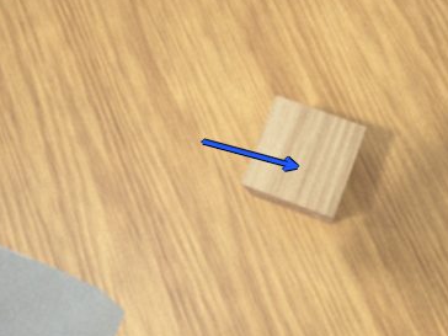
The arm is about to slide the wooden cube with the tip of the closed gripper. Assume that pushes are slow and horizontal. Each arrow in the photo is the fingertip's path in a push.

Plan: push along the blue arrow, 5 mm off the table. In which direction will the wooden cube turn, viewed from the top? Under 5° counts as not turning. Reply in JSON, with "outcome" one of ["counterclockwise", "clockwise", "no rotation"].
{"outcome": "no rotation"}
